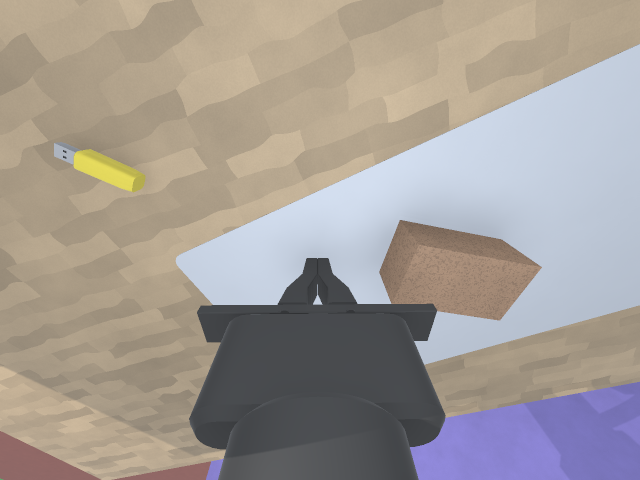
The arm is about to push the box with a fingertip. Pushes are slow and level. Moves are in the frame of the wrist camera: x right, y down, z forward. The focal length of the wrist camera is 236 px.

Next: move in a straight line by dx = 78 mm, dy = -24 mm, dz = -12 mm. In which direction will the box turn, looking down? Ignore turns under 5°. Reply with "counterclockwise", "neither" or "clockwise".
clockwise
